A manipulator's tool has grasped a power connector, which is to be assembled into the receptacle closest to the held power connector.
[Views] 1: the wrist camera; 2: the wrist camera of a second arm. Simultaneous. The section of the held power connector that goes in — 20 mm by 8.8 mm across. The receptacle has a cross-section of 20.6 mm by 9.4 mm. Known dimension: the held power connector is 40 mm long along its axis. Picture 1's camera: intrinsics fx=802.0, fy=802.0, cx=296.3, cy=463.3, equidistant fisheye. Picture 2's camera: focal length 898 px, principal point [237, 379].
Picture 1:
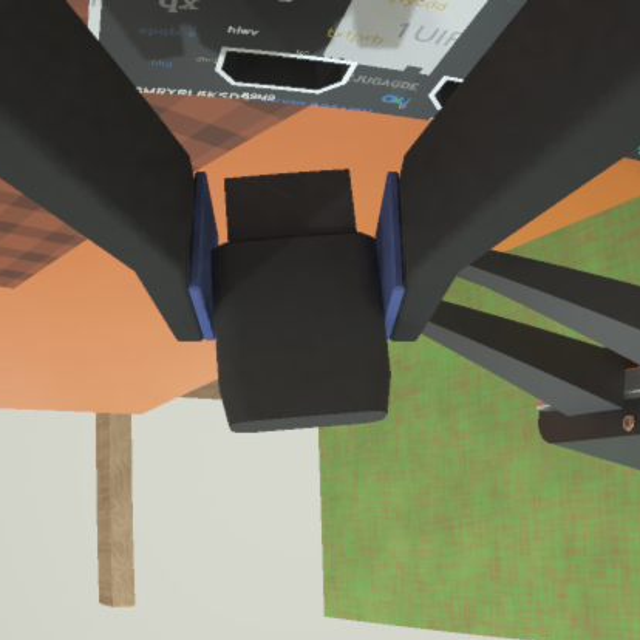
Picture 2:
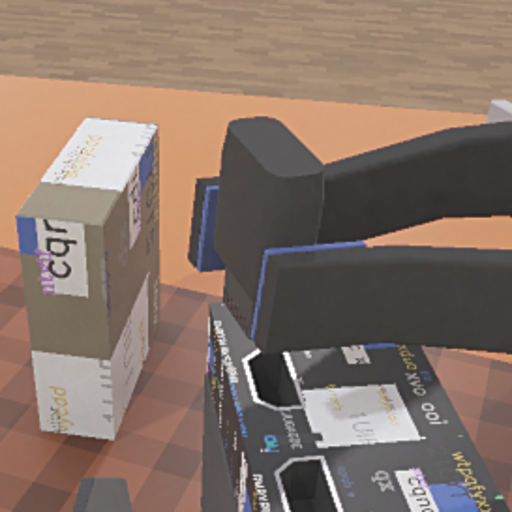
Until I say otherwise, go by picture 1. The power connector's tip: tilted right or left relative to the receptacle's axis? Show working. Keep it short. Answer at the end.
Tip at [286, 184]
30 mm back along its center line: [302, 359]
If it were straight, that would be at [292, 361]
The difference has a component of 10.6 px right
At about 6.5 px/mm, that's 10.6 / 6.5 = 1.6 mm
Its rear end leans asin(1.6 / 30) = 3° that way, so its tip points left
Answer: Left
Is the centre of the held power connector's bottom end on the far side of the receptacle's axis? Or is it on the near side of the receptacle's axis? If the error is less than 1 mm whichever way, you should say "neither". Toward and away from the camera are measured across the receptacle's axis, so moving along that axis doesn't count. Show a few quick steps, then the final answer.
Picture 1: tip at [286, 184], receptacle at [283, 71]
Picture 2: tip at [253, 316], receptacle at [272, 378]
Let g be the gap along the axis, d the offset away from picture 1's camera, and s the offset to the right in picture 1
s ≈ 0.0 mm
In picture 1 it looks 18.7 mm out along the axis: 0.84 g + 0.55 d = 18.7
In picture 2 it looks -5.1 mm across the axis (right is positive): -0.88 d + 0.48 s = -5.1
Solving: g = 18.5 mm, d = 5.8 mm
Answer: Far side
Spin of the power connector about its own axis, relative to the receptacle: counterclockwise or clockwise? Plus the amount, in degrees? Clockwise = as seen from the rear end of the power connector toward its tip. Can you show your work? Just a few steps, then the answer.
Across its tip, its midline runs from [225, 189] to [347, 180]
Matched to the receptacle, that would run from [226, 182] to [345, 186]
So it's rolled about 14° counterclockwise
Answer: Counterclockwise, 14 degrees
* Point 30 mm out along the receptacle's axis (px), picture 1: [288, 235]
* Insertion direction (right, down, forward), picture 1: [-0.03, -1.00, 0.09]
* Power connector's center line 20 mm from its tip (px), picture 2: [263, 236]
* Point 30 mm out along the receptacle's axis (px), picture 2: [282, 265]
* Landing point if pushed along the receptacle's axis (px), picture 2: [249, 384]
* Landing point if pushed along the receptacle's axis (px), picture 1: [284, 89]
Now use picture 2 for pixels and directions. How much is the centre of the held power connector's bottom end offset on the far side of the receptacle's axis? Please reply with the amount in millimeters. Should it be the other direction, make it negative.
-2.8
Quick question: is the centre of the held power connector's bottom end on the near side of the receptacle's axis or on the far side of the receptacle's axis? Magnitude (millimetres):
Near side, 2.8 mm
